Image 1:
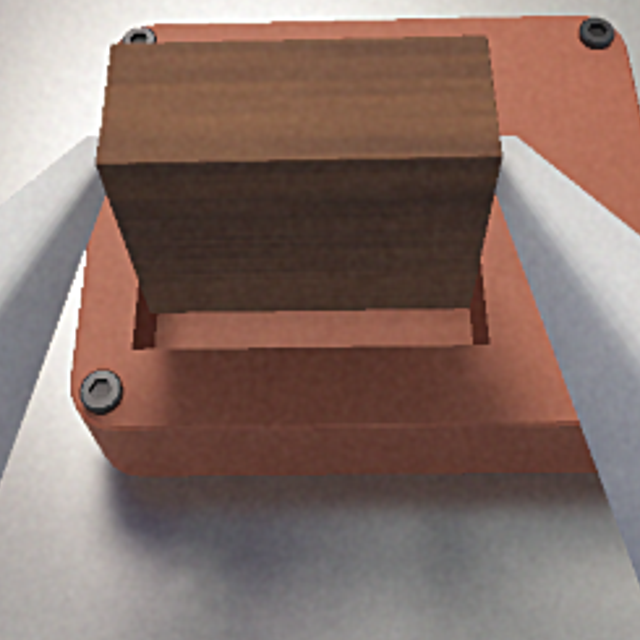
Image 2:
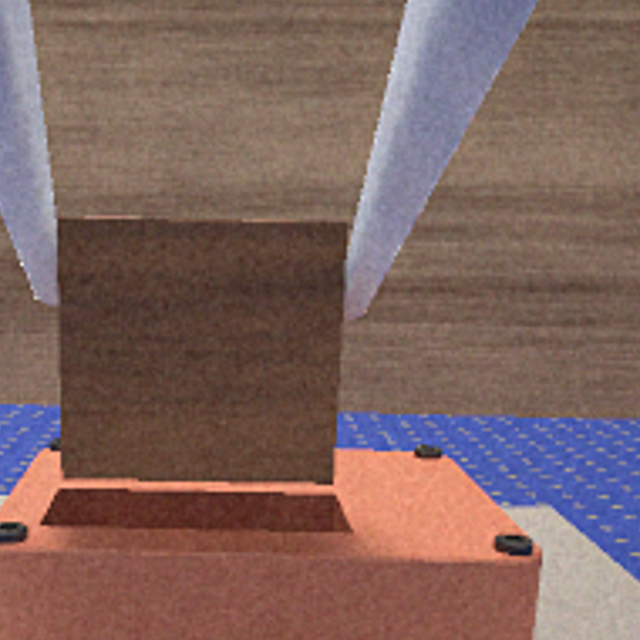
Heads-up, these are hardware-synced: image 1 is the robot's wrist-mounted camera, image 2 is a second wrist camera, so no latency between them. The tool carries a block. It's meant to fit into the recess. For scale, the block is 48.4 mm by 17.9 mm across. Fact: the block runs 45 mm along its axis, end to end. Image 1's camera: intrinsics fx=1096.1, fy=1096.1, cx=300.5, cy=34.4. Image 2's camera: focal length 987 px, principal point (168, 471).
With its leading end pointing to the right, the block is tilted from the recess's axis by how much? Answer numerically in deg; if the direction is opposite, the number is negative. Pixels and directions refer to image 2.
0
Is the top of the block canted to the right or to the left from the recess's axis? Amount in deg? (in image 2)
0°
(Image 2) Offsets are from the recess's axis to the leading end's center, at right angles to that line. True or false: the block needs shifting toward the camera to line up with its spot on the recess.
False
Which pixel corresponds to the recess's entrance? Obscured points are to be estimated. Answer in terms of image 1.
(309, 271)
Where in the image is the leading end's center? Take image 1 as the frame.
(309, 256)
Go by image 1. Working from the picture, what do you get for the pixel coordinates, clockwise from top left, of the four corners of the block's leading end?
(159, 208), (459, 203), (469, 309), (150, 313)
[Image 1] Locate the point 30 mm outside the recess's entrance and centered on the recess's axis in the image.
(303, 181)
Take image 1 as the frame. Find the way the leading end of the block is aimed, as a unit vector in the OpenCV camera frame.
[0.04, 0.60, 0.80]
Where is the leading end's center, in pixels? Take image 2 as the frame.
(197, 469)
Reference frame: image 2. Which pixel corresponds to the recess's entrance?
(196, 508)
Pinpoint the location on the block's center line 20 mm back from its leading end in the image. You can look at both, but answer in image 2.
(199, 362)
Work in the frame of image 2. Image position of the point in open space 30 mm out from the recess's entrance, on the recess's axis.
(199, 351)
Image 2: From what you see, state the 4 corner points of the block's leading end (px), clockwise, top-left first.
(74, 455), (322, 460), (333, 484), (61, 479)
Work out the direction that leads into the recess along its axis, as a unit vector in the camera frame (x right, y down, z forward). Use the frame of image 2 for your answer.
[-0.01, 0.97, 0.25]
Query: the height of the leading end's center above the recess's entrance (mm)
8.0
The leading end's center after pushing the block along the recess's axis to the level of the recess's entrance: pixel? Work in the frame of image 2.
(196, 510)
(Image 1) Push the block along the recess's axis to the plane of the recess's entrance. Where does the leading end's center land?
(310, 278)
